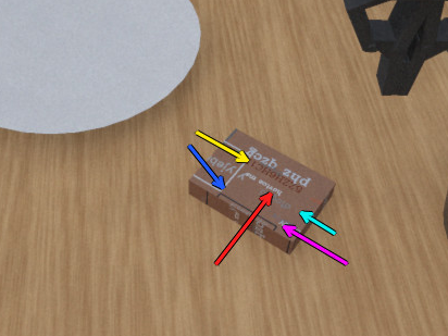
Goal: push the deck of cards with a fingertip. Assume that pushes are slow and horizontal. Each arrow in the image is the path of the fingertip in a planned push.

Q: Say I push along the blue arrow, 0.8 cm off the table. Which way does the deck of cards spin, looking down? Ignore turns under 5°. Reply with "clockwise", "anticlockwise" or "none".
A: anticlockwise
